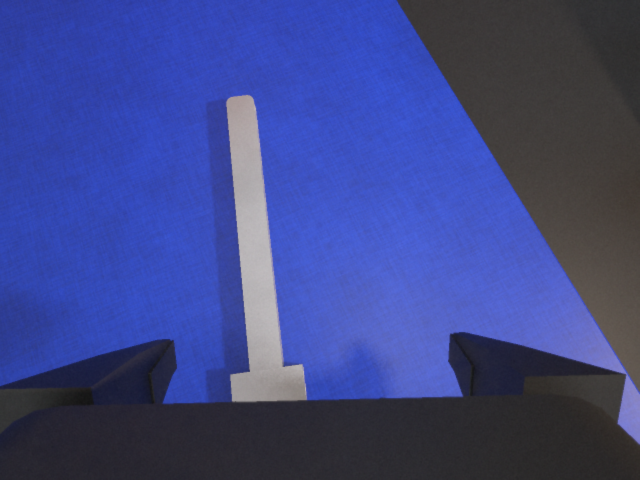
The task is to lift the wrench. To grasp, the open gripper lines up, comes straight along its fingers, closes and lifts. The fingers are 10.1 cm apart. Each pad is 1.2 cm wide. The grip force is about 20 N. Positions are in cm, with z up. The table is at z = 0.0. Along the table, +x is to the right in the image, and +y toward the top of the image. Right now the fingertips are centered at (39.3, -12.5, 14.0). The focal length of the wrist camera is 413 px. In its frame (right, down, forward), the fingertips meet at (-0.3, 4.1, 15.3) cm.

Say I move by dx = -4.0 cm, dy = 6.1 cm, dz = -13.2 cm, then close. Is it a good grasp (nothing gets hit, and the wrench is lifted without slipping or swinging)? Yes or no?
Yes
